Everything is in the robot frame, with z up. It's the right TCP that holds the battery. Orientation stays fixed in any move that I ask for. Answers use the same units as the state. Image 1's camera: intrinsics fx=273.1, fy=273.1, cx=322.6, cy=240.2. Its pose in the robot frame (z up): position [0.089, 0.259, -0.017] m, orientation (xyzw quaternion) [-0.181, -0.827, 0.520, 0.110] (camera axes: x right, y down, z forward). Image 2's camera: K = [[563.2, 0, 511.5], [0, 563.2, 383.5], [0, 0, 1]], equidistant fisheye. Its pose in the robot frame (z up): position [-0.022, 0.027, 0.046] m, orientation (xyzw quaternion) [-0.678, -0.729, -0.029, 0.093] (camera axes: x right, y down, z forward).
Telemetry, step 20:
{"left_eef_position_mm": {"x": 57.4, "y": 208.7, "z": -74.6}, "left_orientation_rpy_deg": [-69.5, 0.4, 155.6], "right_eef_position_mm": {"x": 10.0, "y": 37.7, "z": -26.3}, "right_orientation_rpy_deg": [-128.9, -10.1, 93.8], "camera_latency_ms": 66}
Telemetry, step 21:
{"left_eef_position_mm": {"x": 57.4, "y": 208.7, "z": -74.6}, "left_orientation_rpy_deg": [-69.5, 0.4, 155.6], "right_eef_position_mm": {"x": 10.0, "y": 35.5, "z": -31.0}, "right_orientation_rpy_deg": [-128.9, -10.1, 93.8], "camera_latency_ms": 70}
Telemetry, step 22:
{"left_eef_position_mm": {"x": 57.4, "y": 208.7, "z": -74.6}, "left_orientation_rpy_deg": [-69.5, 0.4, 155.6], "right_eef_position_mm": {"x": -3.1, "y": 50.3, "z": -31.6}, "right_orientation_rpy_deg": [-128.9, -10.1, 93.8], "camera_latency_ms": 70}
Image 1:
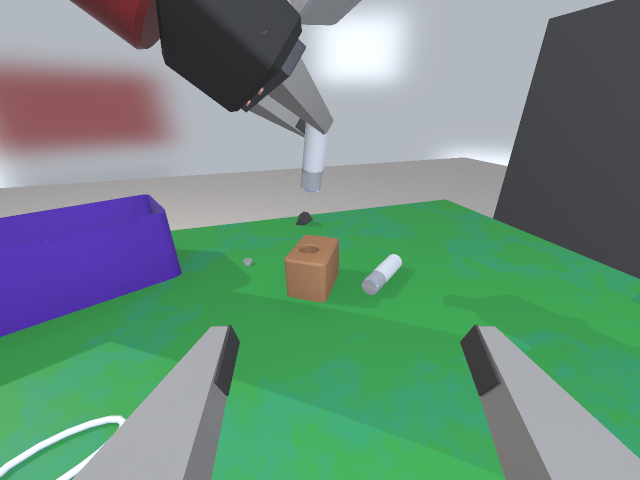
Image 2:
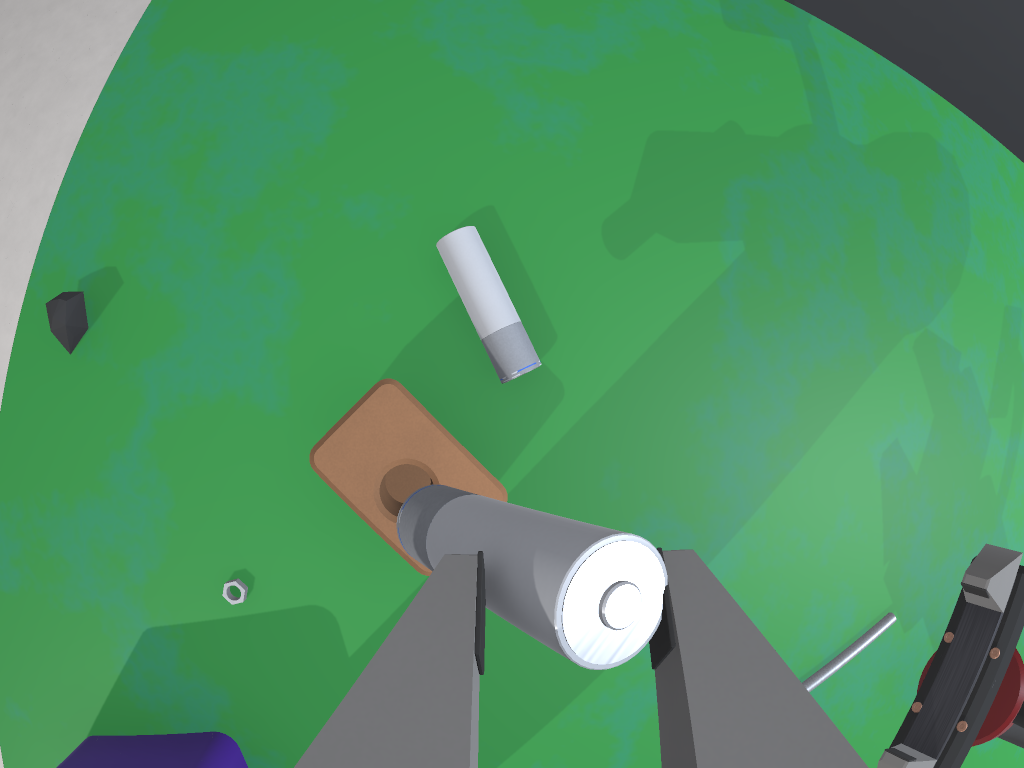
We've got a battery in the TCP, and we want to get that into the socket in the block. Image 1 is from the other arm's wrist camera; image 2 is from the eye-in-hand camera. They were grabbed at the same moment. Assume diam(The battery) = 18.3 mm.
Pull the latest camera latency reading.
70 ms
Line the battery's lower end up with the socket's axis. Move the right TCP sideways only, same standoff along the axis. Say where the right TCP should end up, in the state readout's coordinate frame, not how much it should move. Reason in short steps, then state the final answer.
Now at {"x": -3.1, "y": 50.3, "z": -31.6}
Move by {"x": 0.2, "y": -6.9, "z": 0.0}
x: -3.1 + 0.2 = -2.9
y: 50.3 - 6.9 = 43.4
z: -31.6 + 0.0 = -31.6
=> {"x": -2.9, "y": 43.4, "z": -31.6}
